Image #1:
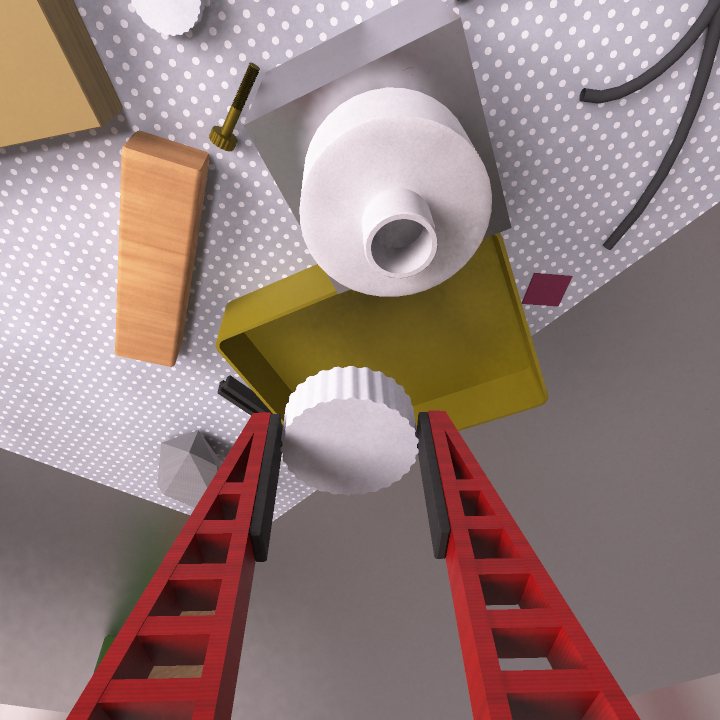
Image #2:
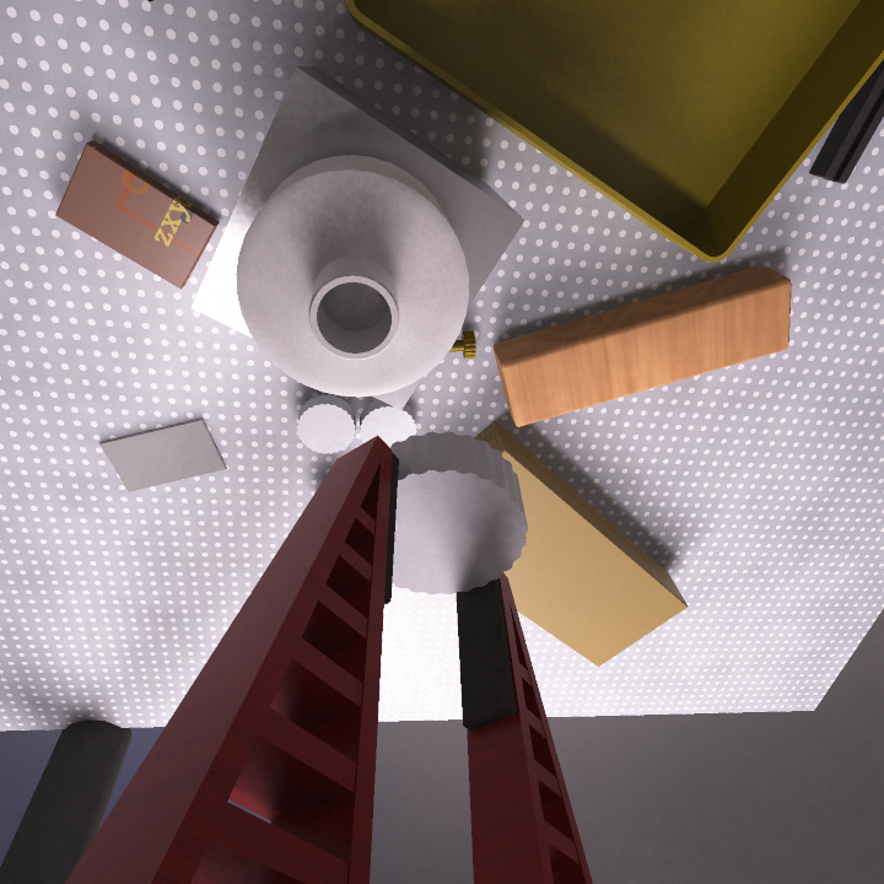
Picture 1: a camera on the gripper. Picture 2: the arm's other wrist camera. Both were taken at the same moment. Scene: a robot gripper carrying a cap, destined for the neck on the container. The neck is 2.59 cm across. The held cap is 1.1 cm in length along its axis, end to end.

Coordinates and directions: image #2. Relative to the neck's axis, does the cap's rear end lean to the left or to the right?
left
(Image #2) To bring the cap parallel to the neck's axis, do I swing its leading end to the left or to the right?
left
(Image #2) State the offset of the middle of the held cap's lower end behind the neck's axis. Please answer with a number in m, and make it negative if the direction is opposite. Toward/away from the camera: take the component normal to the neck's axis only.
0.0125
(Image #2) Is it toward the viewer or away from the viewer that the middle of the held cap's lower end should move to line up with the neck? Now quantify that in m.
toward, 0.0125 m
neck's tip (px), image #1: [401, 247]
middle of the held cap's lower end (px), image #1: [349, 417]
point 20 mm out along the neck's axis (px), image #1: [407, 279]
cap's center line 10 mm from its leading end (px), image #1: [349, 446]
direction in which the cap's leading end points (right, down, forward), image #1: [-0.02, -0.59, 0.81]
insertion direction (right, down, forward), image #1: [-0.04, -0.67, 0.74]
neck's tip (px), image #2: [354, 319]
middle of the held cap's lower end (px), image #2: [440, 497]
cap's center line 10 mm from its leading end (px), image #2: [441, 532]
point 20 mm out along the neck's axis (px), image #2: [353, 346]
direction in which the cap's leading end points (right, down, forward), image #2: [-0.02, -0.59, 0.81]
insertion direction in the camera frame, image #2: [-0.11, -0.52, 0.85]
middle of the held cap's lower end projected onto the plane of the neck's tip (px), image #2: [415, 355]
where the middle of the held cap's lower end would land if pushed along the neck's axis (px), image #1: [345, 266]
